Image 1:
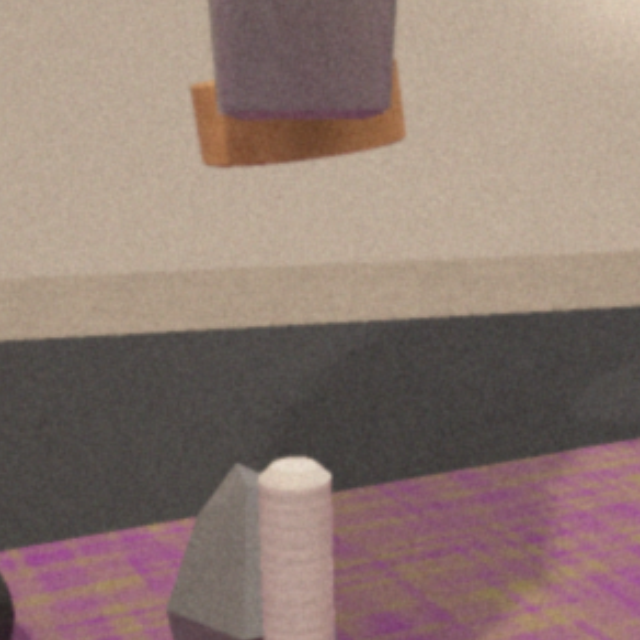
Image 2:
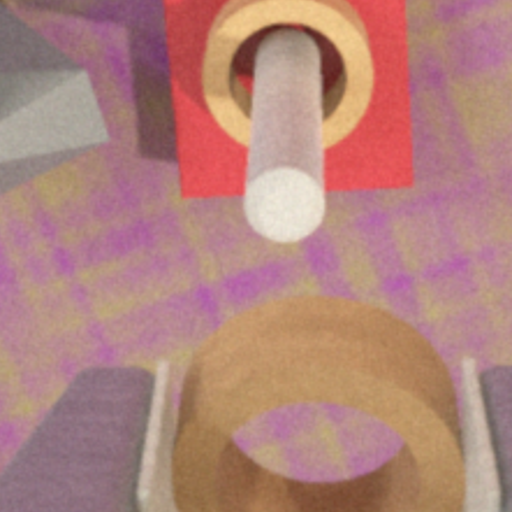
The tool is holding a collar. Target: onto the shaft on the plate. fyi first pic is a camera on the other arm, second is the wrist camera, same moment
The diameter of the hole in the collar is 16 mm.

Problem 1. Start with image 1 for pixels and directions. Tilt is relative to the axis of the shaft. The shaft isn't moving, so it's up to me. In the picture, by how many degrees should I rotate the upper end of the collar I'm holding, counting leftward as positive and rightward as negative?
-7.0°

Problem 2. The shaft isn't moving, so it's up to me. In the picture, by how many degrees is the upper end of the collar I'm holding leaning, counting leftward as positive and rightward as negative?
7.0°

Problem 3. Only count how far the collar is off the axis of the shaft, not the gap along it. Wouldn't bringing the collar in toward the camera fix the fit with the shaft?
No

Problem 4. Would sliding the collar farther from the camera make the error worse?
No

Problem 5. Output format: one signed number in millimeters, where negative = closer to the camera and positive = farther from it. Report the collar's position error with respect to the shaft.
-3

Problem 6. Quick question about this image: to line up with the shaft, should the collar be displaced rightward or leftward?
It should be displaced leftward.
